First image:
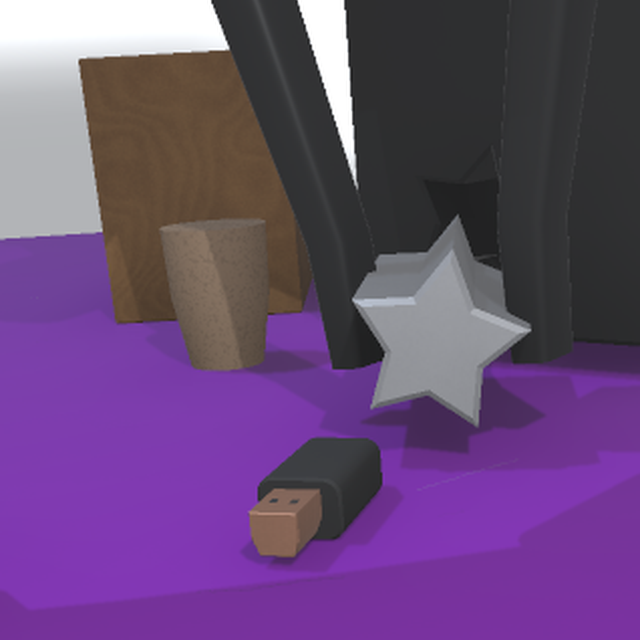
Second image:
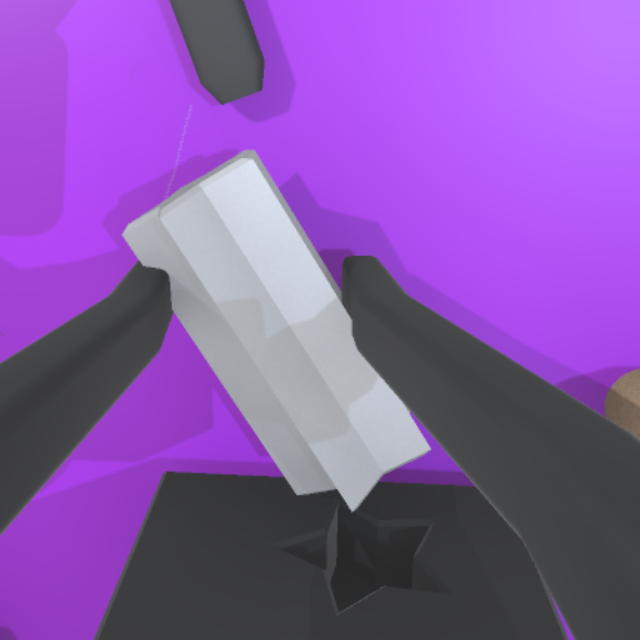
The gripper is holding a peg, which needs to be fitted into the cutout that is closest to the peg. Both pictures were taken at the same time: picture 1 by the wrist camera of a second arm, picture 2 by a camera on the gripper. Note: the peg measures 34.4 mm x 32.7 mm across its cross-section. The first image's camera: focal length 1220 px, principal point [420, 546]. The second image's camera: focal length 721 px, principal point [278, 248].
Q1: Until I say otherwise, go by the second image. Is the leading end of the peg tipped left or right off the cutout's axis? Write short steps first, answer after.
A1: Leading end at [367, 461]
50 mm back along its center line: [252, 281]
If it were straight, that would be at [376, 250]
The difference has a component of 122.1 px left
At about 4.68 px/mm, that's 122.1 / 4.68 = 26.1 mm
Its rear end leans asin(26.1 / 50) = 31° that way, so its leading end points right
So: Right
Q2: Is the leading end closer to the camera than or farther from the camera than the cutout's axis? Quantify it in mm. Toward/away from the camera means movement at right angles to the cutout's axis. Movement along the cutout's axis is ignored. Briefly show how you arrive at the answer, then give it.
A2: The second image: leading end at [367, 461], cutout at [365, 549]
The first image: leading end at [445, 288], cutout at [472, 224]
Let g be the gap along the axis, d the offset away from the second image's camera, and s the offset to the right in the second image
s ≈ -0.4 mm
In the second image it looks 18.7 mm out along the axis: 0.8 g + 0.6 d = 18.7
In the first image it looks 13.4 mm across the axis (down is positive): 0.96 d - 0.26 s = 13.4
Solving: g = 13.0 mm, d = 13.8 mm
So: 13.8 mm farther
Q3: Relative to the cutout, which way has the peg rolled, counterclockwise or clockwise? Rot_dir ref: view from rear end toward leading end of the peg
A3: Counterclockwise
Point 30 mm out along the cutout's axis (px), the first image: [404, 240]
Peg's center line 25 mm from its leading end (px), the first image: [442, 304]
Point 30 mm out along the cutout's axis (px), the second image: [370, 423]
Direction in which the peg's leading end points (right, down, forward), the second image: [0.52, 0.83, 0.19]
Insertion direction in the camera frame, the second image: [-0.01, 0.97, 0.25]
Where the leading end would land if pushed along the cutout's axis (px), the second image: [365, 511]
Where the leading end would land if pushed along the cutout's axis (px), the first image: [473, 280]
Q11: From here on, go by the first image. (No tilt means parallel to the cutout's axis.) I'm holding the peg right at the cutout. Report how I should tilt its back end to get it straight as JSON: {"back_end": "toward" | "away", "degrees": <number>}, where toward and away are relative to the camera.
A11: {"back_end": "away", "degrees": 31}
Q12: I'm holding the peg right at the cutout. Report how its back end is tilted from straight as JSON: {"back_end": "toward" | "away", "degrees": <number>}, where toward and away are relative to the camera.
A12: {"back_end": "toward", "degrees": 31}
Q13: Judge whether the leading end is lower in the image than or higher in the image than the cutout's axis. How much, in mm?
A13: 13.3 mm lower
